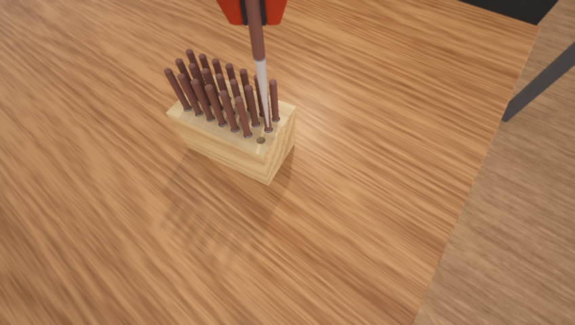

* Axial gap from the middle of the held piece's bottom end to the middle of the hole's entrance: 36 mm
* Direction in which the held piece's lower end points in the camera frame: [0.01, 0.48, 0.88]
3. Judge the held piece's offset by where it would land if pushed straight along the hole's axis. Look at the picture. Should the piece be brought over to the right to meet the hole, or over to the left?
left
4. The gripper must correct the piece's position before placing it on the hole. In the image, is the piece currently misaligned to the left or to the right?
To the right
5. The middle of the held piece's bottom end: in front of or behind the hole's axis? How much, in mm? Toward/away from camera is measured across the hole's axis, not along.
16 mm in front
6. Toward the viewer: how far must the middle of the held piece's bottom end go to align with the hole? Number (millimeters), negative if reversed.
-16
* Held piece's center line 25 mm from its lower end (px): [264, 95]
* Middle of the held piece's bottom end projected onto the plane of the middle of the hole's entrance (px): [272, 157]
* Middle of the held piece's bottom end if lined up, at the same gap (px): [254, 107]
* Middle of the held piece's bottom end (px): [268, 126]
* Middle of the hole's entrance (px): [260, 140]
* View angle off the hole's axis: 36 degrees
